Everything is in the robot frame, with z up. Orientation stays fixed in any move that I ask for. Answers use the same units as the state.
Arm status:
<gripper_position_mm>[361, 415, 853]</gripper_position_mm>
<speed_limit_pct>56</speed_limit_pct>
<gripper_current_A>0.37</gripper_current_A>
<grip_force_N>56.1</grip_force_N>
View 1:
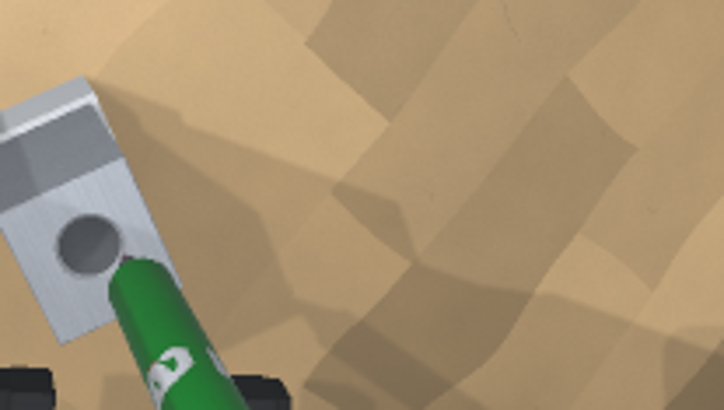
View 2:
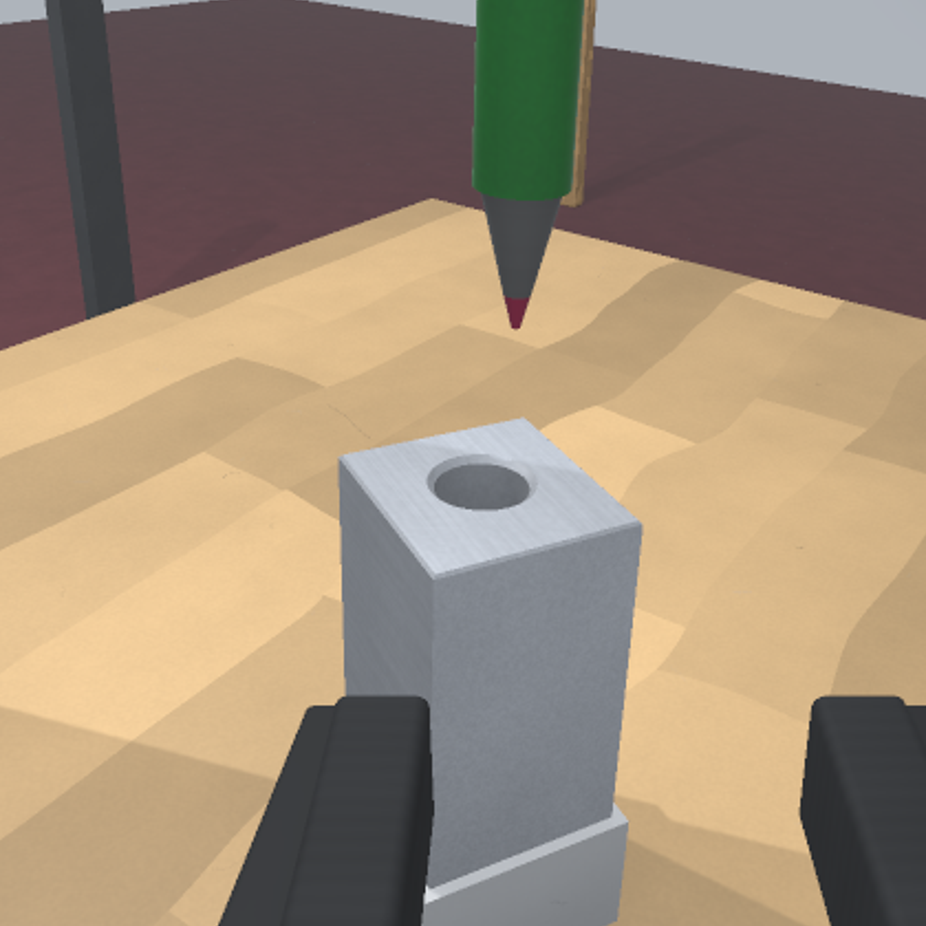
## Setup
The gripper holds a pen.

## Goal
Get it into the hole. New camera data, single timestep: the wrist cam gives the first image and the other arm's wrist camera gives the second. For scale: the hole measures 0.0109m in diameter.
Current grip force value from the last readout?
56.1 N

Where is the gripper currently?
[361, 415, 853]
